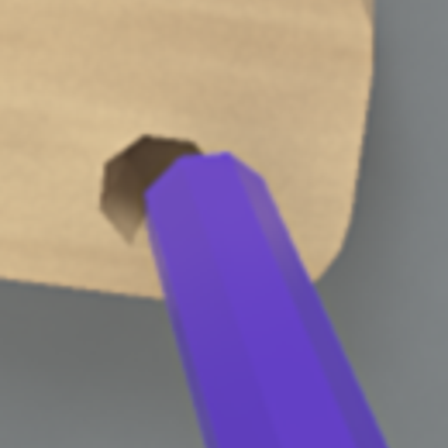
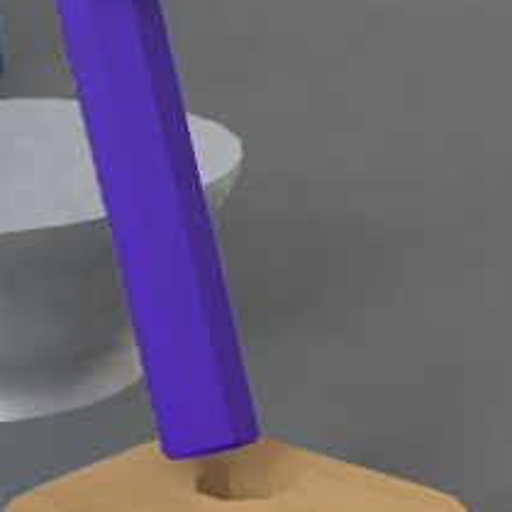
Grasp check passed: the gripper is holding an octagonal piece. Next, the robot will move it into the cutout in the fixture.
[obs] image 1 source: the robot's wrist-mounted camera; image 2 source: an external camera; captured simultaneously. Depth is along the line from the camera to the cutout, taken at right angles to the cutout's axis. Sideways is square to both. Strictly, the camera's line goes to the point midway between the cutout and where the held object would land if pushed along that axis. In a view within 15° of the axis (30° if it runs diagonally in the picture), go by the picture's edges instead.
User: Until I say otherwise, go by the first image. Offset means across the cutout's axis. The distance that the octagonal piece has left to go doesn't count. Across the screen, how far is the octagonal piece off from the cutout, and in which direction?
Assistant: 4.4 mm to the right
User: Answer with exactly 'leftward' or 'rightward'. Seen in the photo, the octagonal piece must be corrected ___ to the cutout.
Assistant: leftward
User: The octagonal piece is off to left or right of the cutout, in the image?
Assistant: Right
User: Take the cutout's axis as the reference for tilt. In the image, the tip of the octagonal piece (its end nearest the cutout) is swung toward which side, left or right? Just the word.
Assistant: left
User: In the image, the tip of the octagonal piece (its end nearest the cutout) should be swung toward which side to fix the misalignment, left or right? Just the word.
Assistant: right
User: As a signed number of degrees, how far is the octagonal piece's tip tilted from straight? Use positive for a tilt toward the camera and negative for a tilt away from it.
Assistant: +1.8°
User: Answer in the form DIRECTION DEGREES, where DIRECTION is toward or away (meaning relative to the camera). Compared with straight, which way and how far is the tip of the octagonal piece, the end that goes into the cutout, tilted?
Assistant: toward 1.8
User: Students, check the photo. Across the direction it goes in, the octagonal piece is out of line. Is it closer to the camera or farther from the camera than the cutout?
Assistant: Closer
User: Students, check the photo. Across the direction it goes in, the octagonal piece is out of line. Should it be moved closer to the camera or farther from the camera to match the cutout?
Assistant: Farther
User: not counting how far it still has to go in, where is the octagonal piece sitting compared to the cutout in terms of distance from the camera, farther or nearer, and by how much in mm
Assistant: nearer, 2.2 mm
